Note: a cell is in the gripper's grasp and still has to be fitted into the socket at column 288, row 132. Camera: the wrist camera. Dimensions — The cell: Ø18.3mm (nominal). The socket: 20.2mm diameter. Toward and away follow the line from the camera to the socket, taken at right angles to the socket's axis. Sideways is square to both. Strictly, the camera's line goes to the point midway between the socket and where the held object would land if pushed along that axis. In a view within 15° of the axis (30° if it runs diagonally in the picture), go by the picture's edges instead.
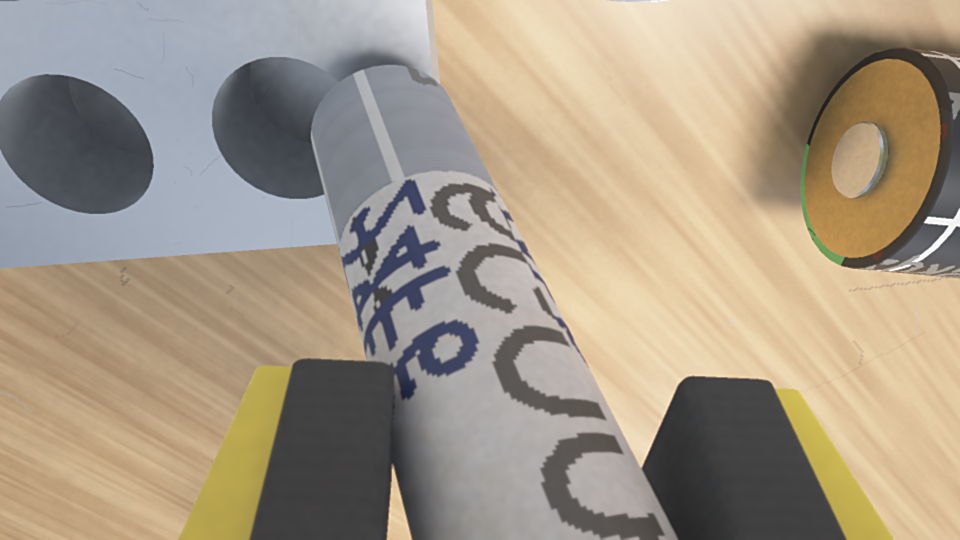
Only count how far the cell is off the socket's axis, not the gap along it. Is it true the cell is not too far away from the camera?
Yes
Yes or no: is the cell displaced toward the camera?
Yes
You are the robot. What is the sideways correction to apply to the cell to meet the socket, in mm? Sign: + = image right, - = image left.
-11 mm
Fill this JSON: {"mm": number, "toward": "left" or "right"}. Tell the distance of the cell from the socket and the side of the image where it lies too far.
{"mm": 11, "toward": "right"}
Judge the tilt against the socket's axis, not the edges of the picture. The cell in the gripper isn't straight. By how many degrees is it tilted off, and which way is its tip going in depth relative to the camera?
6°, tip toward the camera
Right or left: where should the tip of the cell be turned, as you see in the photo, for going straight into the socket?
right
